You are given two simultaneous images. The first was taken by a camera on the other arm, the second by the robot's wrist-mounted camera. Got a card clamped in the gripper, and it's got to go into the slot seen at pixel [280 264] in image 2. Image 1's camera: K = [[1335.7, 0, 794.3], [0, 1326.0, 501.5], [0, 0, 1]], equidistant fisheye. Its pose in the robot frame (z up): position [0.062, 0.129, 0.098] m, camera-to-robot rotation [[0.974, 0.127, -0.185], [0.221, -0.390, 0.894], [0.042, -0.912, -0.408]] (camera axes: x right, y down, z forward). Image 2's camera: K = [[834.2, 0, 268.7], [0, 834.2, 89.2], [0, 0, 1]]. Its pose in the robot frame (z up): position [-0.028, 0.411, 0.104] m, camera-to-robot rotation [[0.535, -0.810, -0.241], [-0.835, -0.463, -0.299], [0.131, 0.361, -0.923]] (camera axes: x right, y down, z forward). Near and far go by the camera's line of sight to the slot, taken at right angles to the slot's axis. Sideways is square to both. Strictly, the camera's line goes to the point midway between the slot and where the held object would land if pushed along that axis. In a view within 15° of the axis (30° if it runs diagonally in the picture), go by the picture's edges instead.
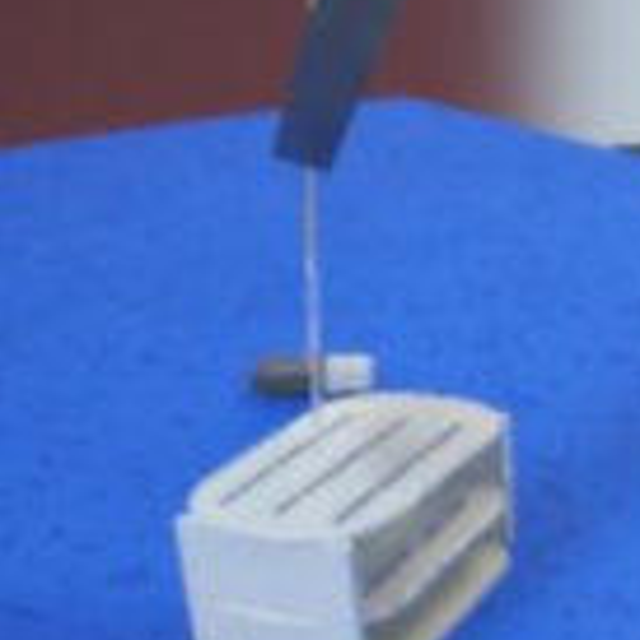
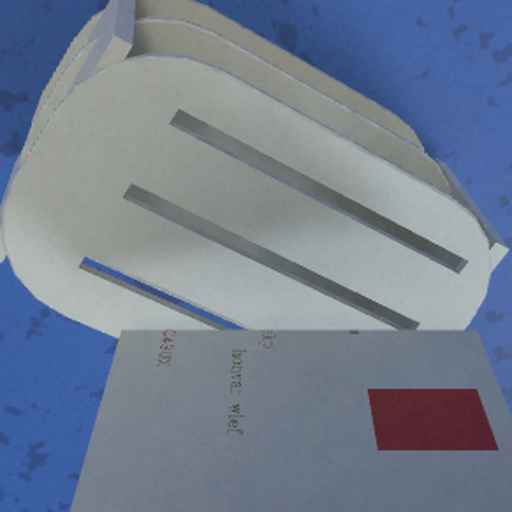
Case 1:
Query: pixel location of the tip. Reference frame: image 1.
[317, 420]
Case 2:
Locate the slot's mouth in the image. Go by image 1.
[345, 462]
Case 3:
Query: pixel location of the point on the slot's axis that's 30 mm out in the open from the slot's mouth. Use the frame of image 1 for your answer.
[334, 328]
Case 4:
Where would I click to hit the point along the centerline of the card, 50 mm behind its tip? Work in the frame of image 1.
[311, 182]
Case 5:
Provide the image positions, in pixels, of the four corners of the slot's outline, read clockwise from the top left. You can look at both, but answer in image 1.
[269, 512], [401, 417], [411, 418], [281, 514]
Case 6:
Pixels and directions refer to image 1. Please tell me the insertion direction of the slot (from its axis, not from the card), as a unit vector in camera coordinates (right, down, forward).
[-0.04, 0.91, 0.41]
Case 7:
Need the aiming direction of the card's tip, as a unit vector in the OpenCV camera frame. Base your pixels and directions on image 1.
[-0.04, 0.96, 0.28]
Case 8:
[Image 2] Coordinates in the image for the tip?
[299, 331]
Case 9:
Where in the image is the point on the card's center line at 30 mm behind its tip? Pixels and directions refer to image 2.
[307, 481]
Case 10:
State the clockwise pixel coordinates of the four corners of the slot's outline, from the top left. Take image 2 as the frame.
[131, 183], [420, 323], [410, 335], [122, 197]
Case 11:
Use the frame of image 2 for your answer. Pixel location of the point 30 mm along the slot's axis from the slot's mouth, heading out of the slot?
[313, 394]
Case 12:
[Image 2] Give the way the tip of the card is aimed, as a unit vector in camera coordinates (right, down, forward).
[0.00, -0.32, 0.95]
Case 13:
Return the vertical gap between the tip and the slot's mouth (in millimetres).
10.5 mm
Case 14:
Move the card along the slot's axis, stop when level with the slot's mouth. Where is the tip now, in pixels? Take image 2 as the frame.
[288, 291]
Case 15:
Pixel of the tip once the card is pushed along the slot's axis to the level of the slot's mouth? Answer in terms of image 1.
[321, 467]
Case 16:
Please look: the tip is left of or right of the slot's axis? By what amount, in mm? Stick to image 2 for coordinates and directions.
Right, 0.2 mm
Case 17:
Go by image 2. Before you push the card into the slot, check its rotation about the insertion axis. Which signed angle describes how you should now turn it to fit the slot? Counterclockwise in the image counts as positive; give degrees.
-32°
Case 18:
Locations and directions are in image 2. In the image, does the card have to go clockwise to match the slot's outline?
Yes.
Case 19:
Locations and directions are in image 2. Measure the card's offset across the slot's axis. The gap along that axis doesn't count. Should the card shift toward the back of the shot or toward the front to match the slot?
Toward the front
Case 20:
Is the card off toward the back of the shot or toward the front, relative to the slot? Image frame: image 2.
Toward the back
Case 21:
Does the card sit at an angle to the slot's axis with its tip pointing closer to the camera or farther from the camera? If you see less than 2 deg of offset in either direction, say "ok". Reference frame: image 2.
Farther
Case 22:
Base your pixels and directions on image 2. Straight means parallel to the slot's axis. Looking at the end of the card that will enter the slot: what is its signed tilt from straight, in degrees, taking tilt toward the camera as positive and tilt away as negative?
-4°
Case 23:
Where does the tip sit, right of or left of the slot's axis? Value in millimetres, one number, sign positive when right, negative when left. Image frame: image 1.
-5.2
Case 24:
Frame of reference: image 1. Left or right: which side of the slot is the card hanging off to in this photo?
left
